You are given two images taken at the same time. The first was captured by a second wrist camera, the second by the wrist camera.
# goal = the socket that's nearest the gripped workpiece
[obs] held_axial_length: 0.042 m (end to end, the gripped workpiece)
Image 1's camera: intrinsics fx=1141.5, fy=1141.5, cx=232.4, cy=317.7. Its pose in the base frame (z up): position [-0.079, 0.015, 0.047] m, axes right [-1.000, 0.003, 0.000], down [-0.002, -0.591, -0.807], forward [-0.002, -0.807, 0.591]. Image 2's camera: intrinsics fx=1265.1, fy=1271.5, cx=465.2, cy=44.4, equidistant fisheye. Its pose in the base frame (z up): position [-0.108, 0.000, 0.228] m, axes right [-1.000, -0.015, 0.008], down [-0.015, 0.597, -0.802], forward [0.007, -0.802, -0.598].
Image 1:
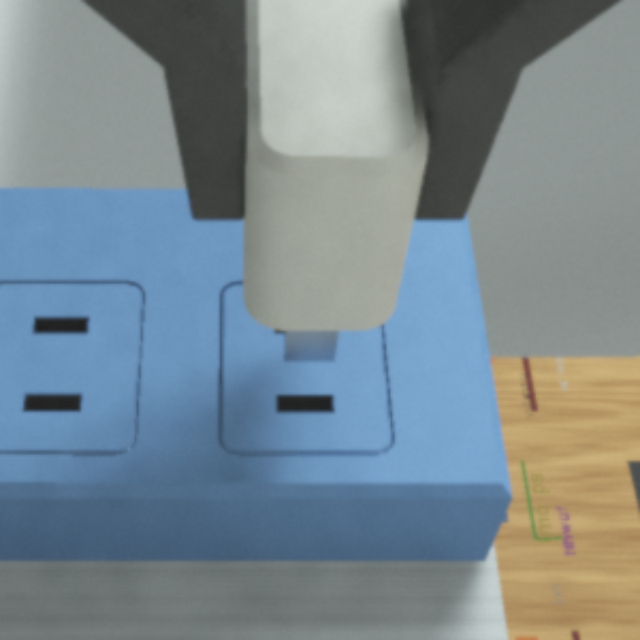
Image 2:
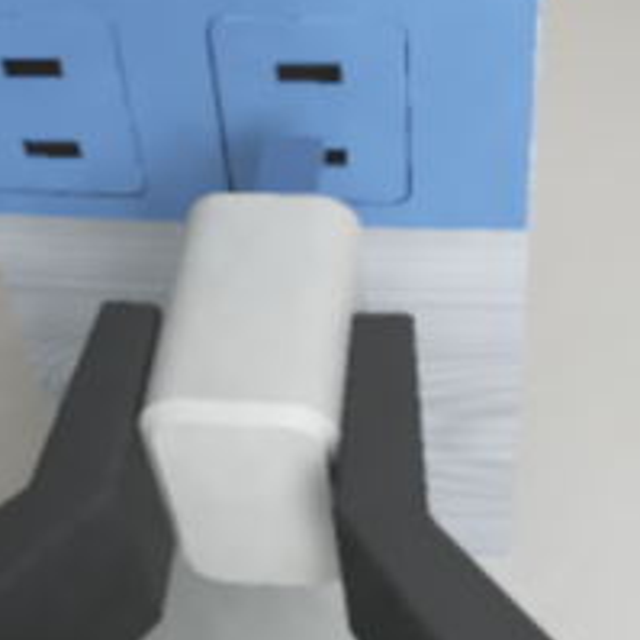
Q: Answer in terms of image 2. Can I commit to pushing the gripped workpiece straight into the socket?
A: Yes. It's lined up and straight, so slide it straight in.
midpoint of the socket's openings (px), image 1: (303, 363)
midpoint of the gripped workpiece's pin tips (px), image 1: (306, 316)
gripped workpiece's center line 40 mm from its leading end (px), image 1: (331, 78)
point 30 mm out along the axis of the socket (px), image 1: (317, 216)
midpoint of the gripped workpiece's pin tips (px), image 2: (300, 182)
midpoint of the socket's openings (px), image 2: (312, 116)
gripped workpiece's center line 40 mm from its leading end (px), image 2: (255, 488)
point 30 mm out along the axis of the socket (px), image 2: (280, 310)
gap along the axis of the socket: 1.1 cm
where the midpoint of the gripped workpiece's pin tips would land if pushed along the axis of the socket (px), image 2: (311, 118)
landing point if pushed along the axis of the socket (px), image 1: (302, 365)
